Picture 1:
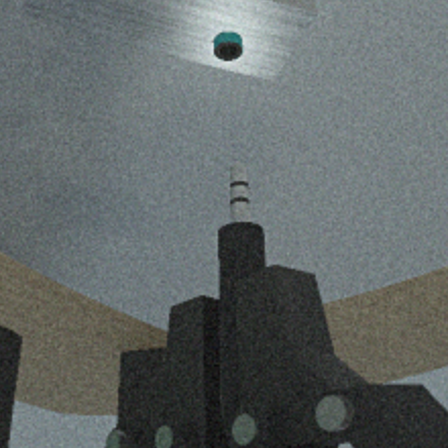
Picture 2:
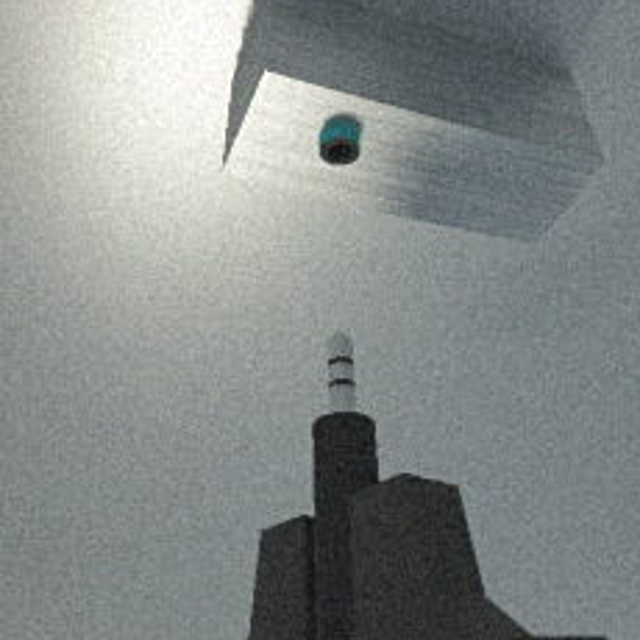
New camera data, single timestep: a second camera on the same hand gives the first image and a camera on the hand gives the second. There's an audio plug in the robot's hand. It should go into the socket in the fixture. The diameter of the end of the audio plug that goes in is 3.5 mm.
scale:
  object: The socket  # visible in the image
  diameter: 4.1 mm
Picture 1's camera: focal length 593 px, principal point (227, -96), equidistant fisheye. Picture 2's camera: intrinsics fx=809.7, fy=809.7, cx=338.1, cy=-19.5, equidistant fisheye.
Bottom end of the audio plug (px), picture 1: (238, 166)
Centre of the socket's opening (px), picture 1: (228, 51)
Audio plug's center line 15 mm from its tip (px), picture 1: (241, 236)
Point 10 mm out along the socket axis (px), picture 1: (229, 83)
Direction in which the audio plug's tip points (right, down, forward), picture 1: [-0.02, -0.55, 0.84]
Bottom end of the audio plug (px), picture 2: (339, 337)
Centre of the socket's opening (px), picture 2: (339, 151)
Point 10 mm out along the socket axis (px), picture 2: (341, 196)
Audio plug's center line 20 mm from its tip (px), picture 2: (345, 466)
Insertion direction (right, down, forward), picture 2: [-0.03, -0.54, 0.84]
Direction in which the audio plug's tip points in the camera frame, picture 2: [-0.04, -0.53, 0.84]
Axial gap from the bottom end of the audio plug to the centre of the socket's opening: 34.1 mm
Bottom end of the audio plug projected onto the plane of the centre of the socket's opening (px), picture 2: (333, 165)
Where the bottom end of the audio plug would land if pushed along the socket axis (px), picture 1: (233, 41)
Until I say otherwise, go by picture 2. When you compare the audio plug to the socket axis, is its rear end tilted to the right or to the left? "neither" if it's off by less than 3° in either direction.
neither
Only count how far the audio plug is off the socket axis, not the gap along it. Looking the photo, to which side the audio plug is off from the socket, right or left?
Left
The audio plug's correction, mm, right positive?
1.2 mm
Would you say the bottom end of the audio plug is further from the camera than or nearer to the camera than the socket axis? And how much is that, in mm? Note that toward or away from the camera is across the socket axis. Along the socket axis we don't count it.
3.2 mm further
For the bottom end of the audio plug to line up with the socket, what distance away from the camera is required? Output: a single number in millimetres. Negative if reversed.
-3.2
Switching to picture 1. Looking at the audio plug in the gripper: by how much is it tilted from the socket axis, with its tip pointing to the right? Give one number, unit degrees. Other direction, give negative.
0.3
